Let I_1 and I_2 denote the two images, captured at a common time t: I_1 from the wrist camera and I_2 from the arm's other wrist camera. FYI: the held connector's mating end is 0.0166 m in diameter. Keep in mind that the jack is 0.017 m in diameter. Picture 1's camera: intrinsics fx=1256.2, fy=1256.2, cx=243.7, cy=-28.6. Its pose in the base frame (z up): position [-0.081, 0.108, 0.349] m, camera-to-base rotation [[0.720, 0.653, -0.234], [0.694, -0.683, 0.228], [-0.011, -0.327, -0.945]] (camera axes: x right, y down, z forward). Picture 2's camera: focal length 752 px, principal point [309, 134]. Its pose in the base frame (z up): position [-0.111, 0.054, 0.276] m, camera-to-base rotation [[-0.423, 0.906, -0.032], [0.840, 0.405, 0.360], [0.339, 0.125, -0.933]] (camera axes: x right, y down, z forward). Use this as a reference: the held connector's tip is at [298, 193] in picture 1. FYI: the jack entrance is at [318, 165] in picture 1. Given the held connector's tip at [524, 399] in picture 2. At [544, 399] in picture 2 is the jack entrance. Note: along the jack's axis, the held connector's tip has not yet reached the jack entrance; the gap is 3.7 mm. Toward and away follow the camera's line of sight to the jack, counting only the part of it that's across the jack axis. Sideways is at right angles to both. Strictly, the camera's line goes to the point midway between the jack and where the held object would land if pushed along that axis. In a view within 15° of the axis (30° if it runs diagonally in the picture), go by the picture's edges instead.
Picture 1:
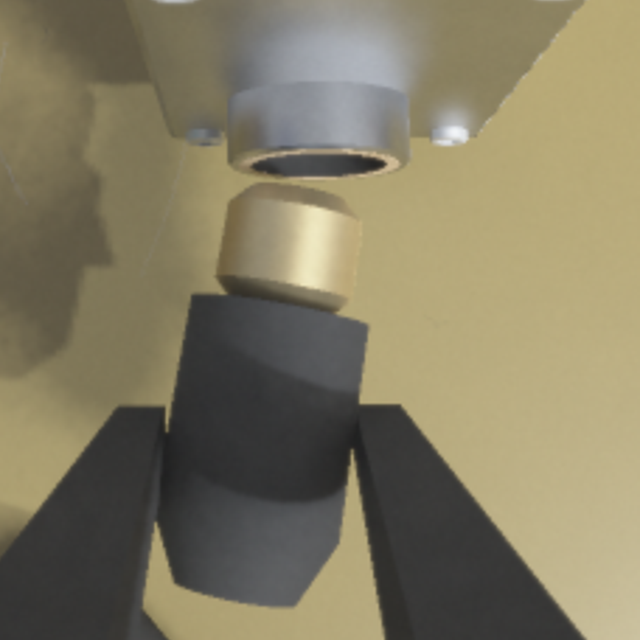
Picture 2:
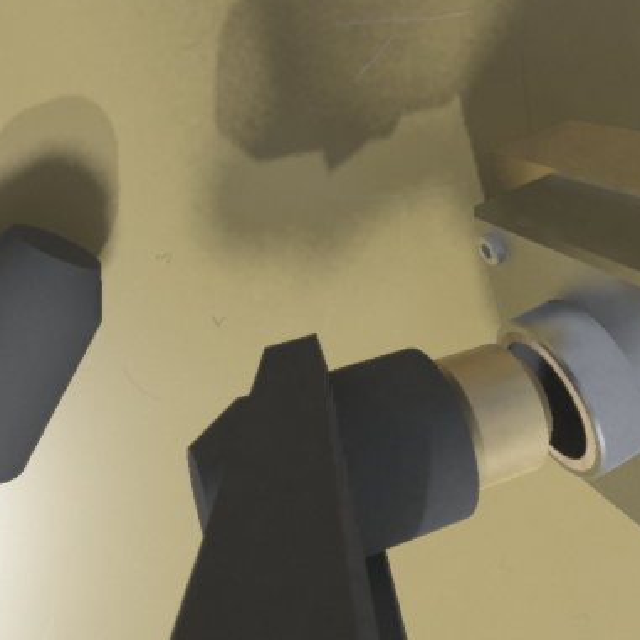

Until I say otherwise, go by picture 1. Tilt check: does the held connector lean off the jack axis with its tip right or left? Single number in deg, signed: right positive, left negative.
10

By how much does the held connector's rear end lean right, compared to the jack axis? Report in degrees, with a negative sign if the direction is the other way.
-10

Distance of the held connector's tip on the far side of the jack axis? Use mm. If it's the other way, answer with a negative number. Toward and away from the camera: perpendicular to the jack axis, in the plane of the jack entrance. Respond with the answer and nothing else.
-1.6

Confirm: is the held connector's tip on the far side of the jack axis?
No
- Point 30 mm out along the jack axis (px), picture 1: [324, 421]
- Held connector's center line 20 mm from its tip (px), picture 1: [271, 362]
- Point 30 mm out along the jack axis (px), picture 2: [354, 502]
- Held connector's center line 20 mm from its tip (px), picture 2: [391, 444]
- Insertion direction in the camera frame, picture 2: [0.90, -0.34, 0.28]
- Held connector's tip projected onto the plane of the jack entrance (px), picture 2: [546, 387]
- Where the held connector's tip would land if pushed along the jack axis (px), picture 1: [297, 163]

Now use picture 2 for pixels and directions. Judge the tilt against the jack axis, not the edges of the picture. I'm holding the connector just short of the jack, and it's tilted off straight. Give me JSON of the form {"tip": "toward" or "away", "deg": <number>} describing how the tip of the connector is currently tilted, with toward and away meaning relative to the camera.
{"tip": "away", "deg": 6}

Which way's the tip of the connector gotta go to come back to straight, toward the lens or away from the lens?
Toward
